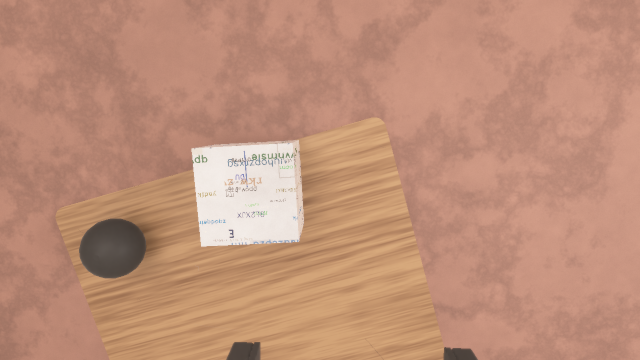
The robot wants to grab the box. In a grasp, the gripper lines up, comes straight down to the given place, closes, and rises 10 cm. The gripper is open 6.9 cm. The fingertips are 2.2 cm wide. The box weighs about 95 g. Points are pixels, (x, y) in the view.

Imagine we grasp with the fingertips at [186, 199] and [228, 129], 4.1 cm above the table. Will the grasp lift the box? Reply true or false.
false
